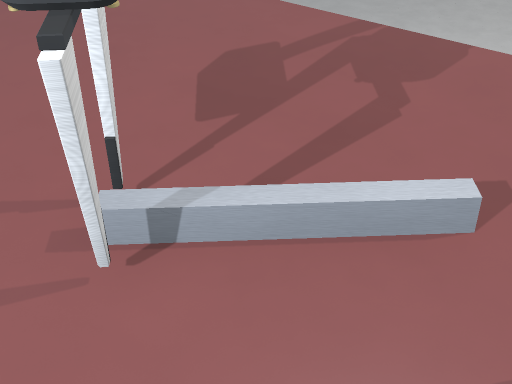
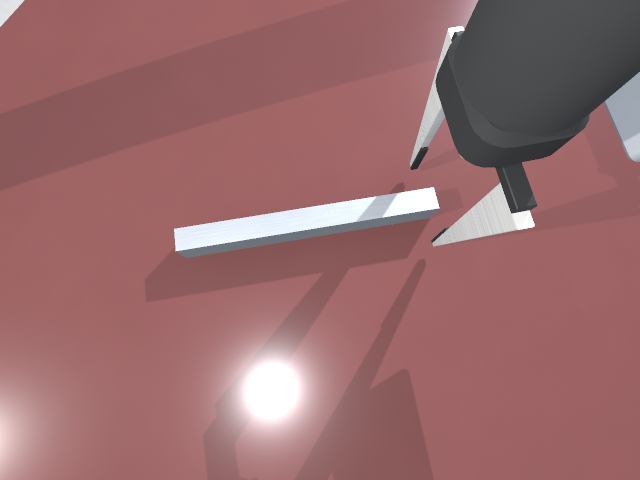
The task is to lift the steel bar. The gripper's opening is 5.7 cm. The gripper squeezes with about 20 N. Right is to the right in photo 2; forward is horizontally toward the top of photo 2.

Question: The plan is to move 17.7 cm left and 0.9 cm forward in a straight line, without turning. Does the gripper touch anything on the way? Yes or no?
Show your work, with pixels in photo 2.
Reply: Path of the gripper's tip: (423, 203) to (189, 192)
Height above the table: 0.8 cm to 0.8 cm
After 8.9 cm, a finger hits the steel bar at (315, 228).
Answer: Yes
